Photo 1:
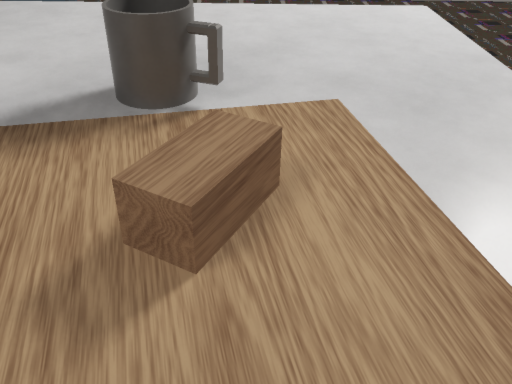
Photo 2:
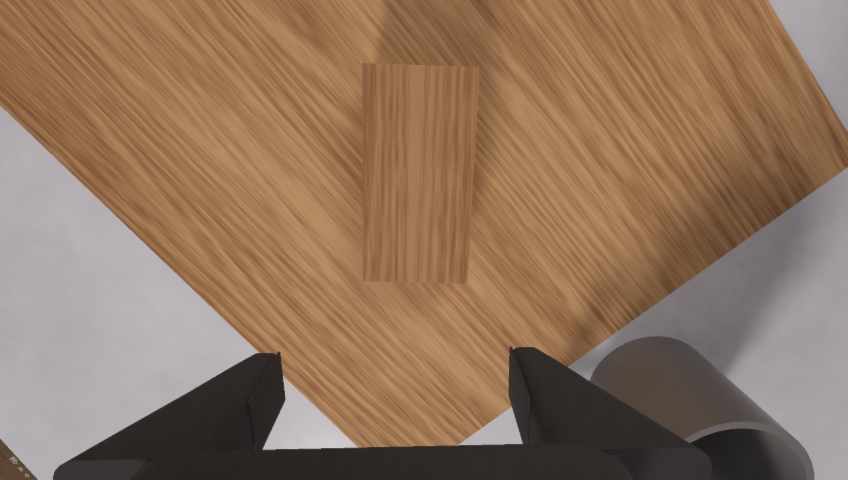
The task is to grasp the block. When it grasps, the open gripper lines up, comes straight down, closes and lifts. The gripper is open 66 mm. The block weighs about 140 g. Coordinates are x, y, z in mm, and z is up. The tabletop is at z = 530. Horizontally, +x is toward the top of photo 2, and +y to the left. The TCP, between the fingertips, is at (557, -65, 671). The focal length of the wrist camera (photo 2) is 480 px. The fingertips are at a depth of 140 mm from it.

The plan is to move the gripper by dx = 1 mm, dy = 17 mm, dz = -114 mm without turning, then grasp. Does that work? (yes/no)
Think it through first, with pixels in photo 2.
Open fingertips: (311, 256) and (437, 253)
Their height above the table: 27 mm
Way in: a finger hits the block at (439, 248).
Answer: no
